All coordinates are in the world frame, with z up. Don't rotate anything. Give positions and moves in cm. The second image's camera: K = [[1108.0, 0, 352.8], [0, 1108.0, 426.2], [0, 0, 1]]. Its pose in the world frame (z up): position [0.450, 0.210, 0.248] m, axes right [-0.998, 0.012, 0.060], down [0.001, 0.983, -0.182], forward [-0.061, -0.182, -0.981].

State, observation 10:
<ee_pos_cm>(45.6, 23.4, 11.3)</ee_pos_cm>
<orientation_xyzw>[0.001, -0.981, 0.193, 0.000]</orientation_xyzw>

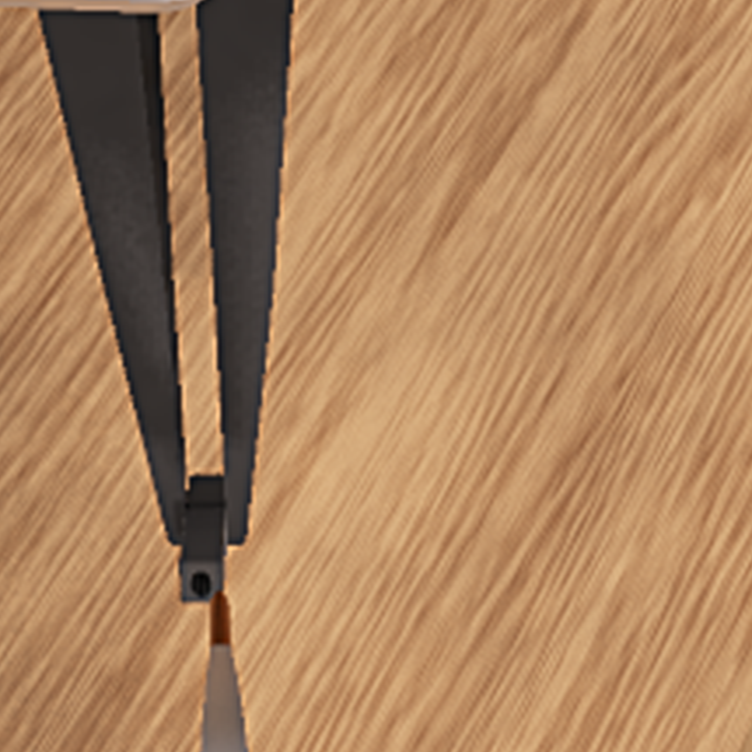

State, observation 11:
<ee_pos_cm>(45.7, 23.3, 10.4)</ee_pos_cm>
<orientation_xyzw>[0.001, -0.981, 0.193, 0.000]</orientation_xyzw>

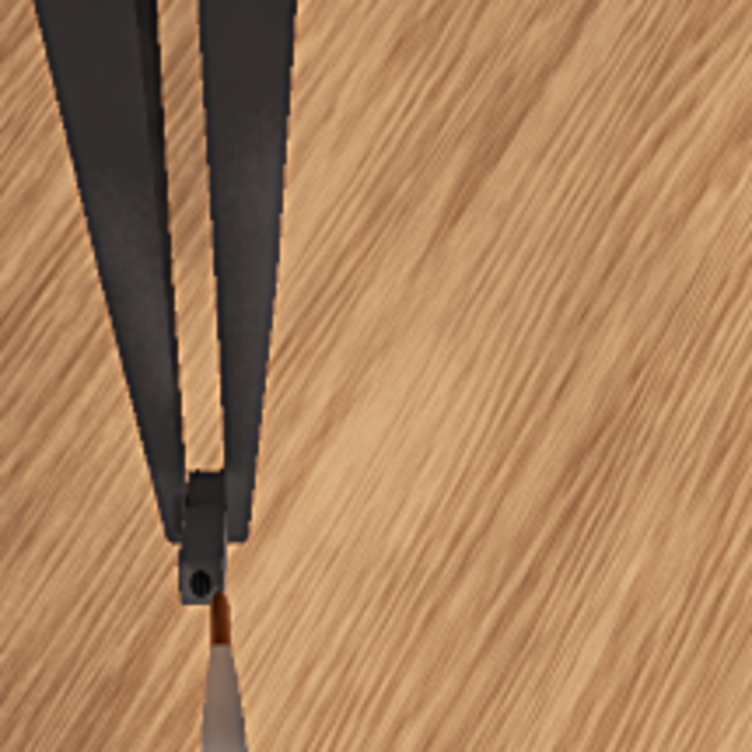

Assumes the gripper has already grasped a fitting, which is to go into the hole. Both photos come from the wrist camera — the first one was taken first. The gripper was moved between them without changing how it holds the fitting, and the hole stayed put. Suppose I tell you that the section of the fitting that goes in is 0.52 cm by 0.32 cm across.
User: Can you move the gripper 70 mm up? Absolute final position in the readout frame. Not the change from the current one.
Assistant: (45.7, 23.3, 17.4)
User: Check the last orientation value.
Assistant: [0.001, -0.981, 0.193, 0.000]
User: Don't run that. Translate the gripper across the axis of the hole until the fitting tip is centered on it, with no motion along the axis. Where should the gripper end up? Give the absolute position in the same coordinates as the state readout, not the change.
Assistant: (46.0, 23.3, 10.4)
